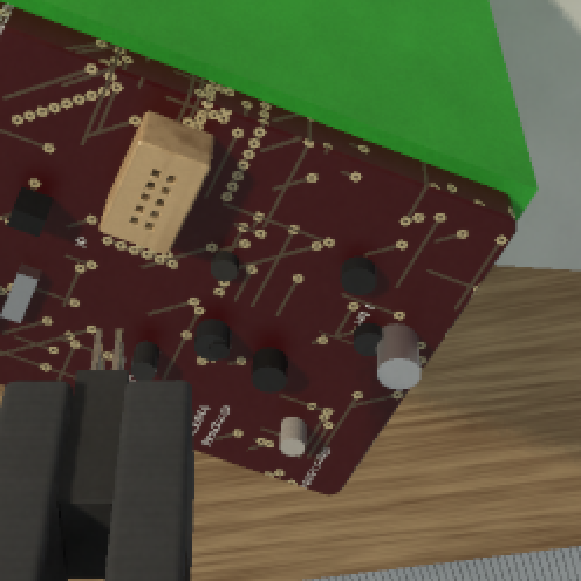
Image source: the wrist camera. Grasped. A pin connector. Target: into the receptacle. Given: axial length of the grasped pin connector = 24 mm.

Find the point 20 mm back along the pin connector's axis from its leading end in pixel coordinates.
(94, 505)

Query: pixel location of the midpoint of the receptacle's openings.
(153, 200)

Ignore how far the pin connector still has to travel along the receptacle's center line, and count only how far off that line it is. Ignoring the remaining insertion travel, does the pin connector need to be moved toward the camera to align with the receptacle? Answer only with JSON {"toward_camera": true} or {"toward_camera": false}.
{"toward_camera": false}

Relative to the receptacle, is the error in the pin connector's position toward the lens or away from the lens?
Toward the lens

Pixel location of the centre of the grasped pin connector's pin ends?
(111, 359)

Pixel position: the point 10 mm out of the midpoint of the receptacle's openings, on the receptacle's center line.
(142, 244)

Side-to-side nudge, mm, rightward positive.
0.6 mm

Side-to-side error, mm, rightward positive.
-0.6 mm

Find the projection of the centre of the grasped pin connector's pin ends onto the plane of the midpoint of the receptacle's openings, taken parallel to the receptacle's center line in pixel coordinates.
(151, 190)

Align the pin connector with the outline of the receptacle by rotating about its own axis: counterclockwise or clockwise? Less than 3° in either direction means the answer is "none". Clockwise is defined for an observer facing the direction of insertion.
Clockwise

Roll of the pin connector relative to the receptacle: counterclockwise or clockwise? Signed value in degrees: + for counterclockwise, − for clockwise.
22

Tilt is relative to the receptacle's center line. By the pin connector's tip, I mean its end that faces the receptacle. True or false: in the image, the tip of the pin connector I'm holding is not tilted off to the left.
False

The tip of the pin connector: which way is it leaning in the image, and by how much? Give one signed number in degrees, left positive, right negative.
5°

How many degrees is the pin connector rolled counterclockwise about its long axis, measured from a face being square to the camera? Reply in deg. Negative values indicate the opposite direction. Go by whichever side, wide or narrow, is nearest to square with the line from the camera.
8
